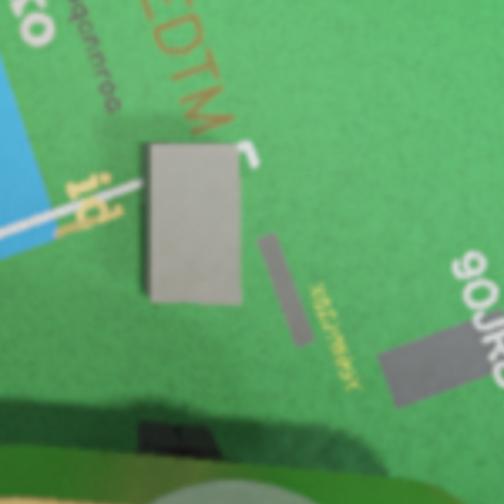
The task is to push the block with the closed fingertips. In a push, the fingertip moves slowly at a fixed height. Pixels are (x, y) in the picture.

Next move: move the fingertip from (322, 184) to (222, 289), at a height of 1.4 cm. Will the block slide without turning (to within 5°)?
No.
